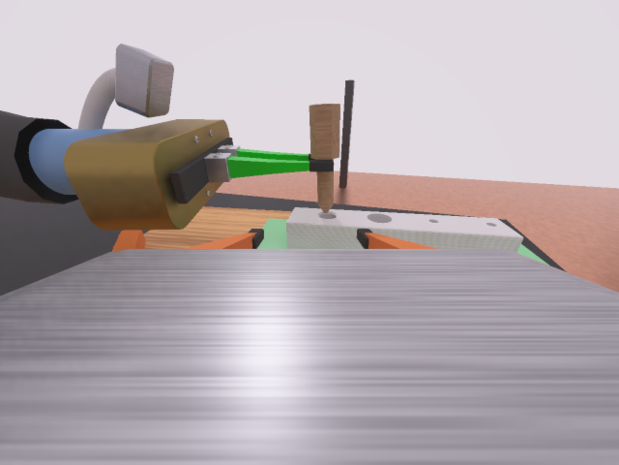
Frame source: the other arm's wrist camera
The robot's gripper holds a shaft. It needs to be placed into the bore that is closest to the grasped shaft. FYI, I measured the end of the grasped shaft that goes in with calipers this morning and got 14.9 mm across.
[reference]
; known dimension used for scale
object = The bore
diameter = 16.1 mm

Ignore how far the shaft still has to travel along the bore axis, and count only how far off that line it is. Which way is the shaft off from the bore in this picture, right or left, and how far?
Left, 2.1 mm
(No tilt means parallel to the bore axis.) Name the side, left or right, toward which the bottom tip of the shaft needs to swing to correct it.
left
